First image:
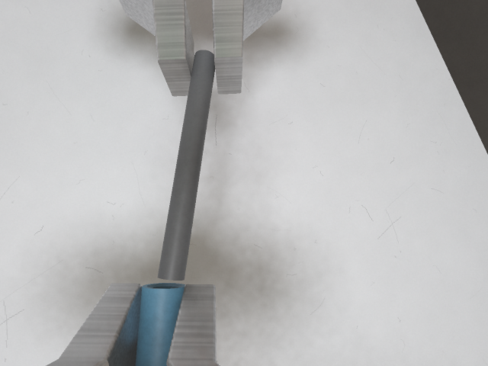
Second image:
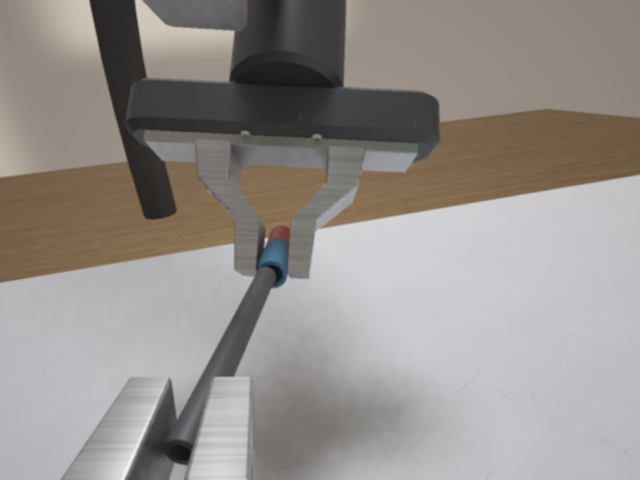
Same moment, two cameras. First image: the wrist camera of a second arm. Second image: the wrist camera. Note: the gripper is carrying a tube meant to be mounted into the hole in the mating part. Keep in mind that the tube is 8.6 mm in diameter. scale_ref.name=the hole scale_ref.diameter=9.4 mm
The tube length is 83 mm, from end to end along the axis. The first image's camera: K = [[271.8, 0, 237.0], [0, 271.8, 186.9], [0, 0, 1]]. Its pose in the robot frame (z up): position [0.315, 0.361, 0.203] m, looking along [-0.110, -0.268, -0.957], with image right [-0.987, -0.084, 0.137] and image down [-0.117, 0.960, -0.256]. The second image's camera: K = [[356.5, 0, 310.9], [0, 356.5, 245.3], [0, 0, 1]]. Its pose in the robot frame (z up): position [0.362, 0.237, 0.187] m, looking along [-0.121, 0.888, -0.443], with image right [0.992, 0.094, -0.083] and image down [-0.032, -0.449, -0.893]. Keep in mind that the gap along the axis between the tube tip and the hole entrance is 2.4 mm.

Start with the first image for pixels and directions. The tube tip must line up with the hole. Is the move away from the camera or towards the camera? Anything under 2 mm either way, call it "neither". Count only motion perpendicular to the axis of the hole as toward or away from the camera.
neither

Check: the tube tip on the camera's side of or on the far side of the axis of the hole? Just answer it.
Camera's side

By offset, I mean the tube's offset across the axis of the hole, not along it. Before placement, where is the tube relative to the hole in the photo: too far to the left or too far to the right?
It's too far to the right.

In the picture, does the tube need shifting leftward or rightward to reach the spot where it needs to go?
It needs shifting leftward.

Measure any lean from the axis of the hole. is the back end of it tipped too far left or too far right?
right

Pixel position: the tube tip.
(171, 278)

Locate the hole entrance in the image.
(164, 285)

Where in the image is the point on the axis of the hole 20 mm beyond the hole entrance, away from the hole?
(168, 223)

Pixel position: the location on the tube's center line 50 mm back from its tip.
(193, 135)

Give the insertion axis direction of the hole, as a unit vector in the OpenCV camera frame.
[-0.02, 0.98, -0.21]

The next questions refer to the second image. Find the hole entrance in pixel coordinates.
(271, 275)

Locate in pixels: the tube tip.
(266, 275)

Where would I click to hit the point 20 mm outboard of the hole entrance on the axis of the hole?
(265, 299)

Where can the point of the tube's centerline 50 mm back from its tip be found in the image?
(228, 353)

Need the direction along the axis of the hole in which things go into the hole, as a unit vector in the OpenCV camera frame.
[0.02, -0.40, 0.92]

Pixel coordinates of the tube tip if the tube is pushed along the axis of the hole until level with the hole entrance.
(266, 273)

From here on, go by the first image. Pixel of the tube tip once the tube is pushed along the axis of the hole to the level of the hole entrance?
(170, 286)

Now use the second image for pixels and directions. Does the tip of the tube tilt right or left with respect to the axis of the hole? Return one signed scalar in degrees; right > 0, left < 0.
5.0

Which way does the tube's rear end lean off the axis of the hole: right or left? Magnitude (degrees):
Left, 5.0°

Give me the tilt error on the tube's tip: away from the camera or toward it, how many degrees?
Toward the camera, 2.1°
